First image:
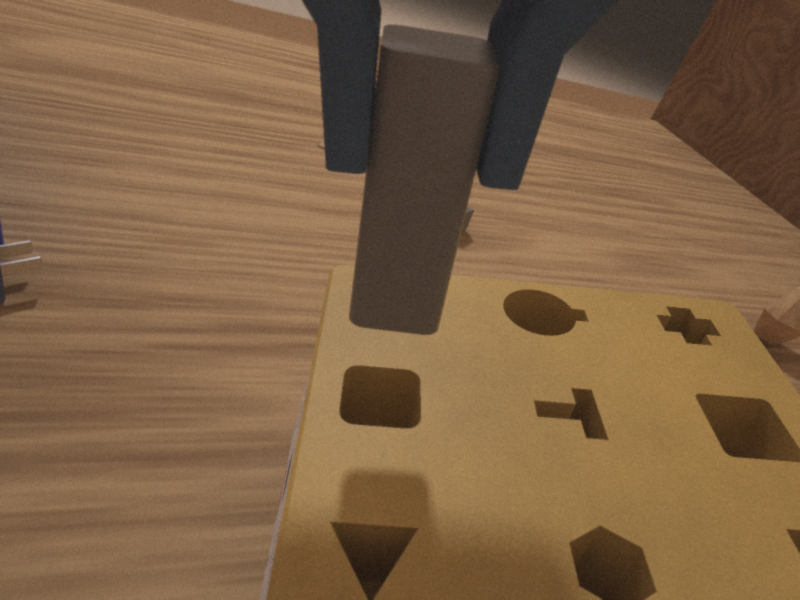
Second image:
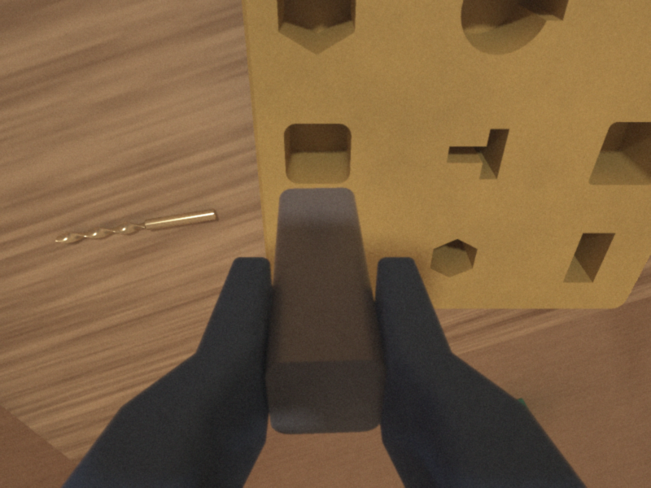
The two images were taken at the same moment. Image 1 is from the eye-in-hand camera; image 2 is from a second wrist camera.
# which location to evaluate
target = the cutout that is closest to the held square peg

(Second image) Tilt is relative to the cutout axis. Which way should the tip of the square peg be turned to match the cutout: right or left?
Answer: Right

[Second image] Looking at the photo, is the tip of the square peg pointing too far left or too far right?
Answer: It's pointing too far left.

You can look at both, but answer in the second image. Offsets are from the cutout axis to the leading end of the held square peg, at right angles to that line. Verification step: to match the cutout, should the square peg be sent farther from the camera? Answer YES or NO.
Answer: NO
